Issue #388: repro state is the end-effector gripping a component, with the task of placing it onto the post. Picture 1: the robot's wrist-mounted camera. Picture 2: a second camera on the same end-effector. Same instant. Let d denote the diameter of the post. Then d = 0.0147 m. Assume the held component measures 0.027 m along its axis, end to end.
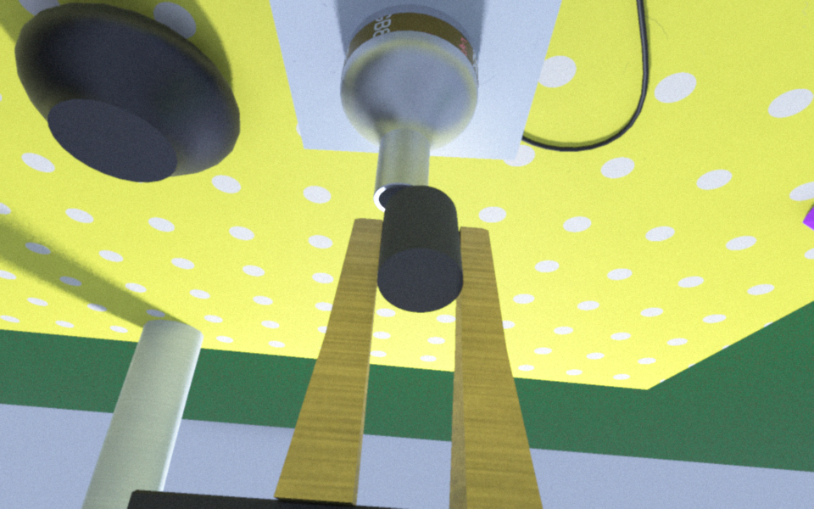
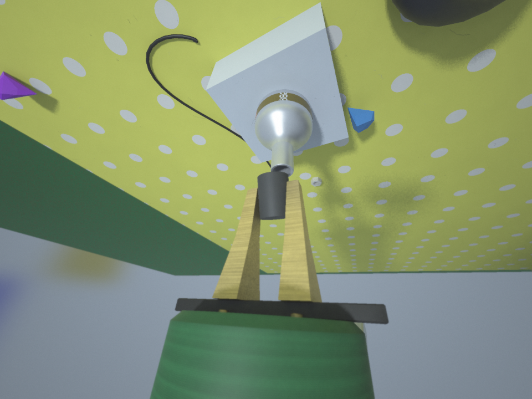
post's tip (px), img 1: (400, 200)
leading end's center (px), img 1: (420, 216)
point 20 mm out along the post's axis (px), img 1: (395, 265)
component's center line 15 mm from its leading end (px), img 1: (420, 250)
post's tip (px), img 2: (282, 171)
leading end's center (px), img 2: (272, 176)
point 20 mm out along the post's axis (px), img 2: (281, 198)
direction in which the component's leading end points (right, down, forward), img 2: [-0.08, -0.98, 0.21]
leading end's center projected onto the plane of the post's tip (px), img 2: (272, 172)
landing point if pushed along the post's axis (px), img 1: (420, 205)
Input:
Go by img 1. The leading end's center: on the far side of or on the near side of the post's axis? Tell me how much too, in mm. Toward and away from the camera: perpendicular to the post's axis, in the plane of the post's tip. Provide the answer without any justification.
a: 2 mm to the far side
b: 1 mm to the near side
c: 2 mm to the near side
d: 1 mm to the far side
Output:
a
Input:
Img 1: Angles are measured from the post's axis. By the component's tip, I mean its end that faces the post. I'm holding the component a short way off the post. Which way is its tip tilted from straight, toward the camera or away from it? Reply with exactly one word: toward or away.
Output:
away
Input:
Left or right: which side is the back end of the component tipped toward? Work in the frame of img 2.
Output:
Right
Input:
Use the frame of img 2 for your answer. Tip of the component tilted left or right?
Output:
Left
